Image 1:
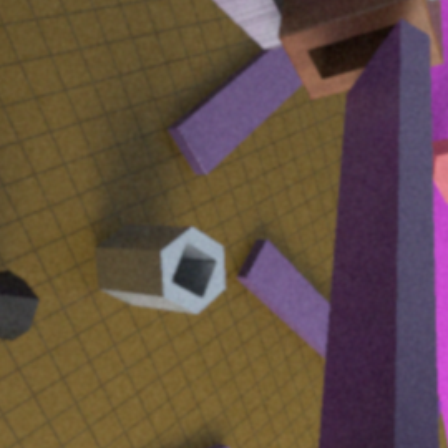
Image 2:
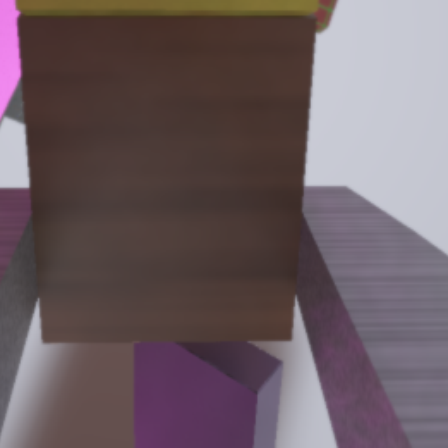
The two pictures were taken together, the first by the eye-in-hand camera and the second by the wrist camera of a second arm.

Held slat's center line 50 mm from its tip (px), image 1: (378, 299)
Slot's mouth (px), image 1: (362, 51)
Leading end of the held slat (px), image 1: (386, 65)

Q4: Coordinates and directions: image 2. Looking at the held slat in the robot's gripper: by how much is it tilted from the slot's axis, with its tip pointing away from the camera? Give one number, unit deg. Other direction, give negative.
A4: -1
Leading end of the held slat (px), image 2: (205, 337)
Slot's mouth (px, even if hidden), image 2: (167, 297)

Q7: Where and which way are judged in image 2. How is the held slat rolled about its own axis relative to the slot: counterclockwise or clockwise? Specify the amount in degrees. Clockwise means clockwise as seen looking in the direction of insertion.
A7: Counterclockwise, 39°
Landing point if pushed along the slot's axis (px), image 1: (386, 44)
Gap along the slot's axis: 6.2 mm
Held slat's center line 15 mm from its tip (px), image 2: (202, 425)
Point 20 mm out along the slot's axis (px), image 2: (167, 421)

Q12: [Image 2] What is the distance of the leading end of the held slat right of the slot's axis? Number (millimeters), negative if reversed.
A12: 4.8

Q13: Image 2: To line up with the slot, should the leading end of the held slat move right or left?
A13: Left
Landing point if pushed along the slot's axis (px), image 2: (206, 297)
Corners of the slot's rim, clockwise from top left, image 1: (306, 50), (407, 20), (418, 52), (321, 80)
